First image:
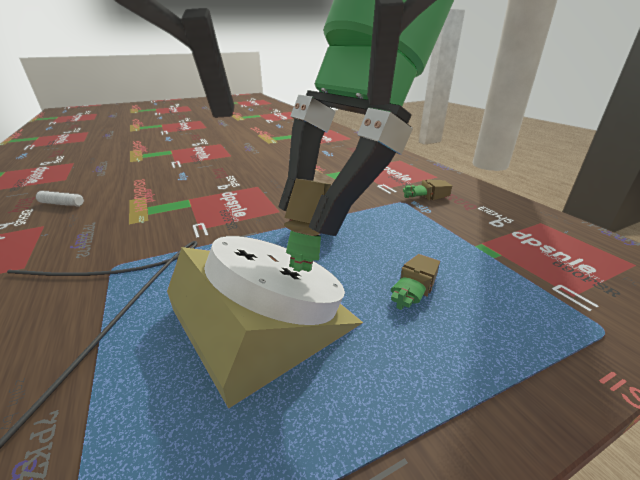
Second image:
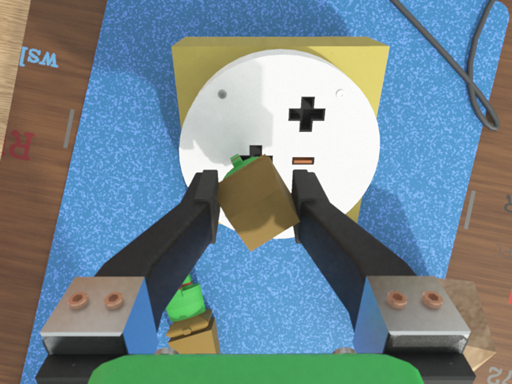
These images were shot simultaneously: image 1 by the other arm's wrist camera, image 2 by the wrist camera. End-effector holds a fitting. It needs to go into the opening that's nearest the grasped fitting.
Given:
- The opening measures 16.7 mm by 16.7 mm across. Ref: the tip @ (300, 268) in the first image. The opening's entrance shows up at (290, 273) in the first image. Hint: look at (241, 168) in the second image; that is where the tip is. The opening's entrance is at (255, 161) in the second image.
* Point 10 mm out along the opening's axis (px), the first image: (295, 261)
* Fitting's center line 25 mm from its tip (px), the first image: (305, 236)
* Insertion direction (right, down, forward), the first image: [-0.38, 0.90, 0.20]
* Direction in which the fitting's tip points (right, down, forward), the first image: [-0.16, 0.97, 0.20]
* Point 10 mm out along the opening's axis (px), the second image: (255, 169)
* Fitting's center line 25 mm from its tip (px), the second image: (248, 183)
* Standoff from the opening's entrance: 7.8 mm
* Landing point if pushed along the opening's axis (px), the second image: (242, 161)
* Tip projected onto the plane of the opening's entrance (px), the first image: (296, 278)
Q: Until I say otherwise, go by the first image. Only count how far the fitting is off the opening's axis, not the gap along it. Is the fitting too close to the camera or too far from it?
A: Too close
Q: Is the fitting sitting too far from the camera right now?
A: No
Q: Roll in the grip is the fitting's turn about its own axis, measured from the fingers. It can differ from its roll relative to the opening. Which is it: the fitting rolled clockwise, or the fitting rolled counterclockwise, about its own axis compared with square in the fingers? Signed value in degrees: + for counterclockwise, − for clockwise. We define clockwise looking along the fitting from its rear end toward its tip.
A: 31
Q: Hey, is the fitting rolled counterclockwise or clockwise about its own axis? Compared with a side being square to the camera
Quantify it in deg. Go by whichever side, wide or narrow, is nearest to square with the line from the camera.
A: 19° clockwise
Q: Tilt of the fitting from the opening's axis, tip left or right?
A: Right
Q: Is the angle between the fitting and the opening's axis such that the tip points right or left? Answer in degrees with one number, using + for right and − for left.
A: 13
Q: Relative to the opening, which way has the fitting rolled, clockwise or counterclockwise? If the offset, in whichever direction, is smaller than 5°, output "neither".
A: Counterclockwise
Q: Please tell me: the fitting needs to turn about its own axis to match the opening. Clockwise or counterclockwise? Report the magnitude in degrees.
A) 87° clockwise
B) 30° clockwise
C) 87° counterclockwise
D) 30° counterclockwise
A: B
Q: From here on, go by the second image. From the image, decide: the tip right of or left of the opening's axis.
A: Left
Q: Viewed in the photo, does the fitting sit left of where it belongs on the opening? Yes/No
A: Yes
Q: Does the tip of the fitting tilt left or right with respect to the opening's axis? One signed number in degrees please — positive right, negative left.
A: -9
